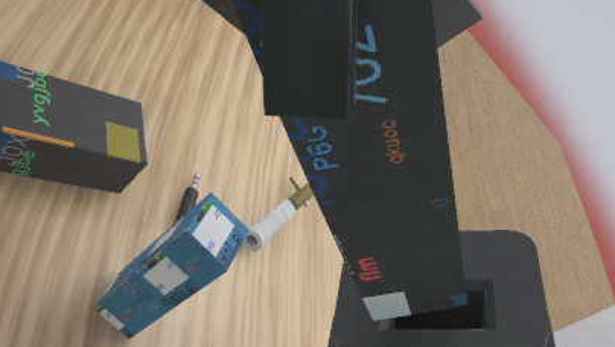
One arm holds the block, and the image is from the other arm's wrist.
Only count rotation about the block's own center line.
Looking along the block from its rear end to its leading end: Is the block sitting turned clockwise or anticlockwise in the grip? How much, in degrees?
Anticlockwise, 5°
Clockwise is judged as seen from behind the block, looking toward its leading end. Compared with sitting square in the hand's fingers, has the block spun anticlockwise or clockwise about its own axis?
Anticlockwise
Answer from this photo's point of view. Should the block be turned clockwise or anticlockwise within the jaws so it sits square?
Clockwise
